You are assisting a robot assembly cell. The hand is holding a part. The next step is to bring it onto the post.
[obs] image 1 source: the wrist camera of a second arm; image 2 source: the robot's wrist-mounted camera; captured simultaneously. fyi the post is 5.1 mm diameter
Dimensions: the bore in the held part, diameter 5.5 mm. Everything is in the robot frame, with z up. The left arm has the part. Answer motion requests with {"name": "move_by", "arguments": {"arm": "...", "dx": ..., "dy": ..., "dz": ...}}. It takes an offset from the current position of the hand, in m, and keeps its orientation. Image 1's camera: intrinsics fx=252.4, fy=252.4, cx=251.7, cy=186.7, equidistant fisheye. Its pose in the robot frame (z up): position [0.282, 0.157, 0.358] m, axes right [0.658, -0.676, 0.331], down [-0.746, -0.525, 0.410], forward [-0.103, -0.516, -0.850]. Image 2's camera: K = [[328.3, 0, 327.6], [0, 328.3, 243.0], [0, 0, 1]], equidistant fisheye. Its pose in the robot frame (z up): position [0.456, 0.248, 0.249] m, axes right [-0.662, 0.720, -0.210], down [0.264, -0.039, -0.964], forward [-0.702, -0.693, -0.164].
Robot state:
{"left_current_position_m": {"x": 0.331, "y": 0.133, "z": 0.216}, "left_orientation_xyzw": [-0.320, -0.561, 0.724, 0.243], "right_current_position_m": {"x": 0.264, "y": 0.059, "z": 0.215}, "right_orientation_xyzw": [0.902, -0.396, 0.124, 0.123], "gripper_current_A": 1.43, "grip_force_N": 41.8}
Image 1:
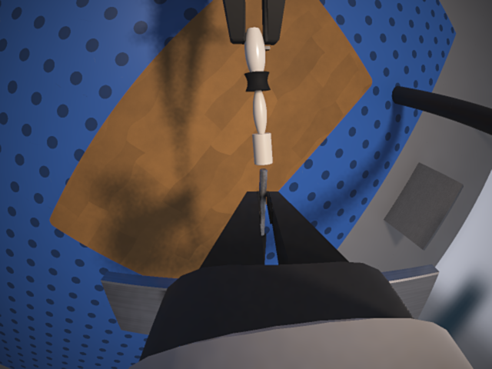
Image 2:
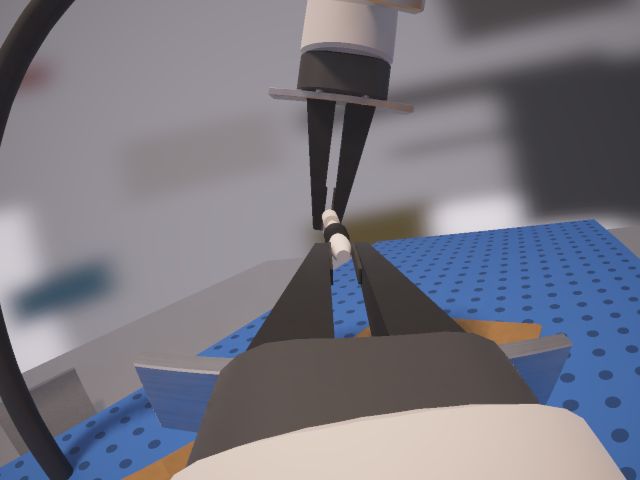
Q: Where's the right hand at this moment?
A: {"x": 0.264, "y": 0.059, "z": 0.215}
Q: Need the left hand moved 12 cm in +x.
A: {"name": "move_by", "arguments": {"arm": "left", "dx": 0.120, "dy": 0.000, "dz": 0.000}}
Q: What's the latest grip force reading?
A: 41.8 N
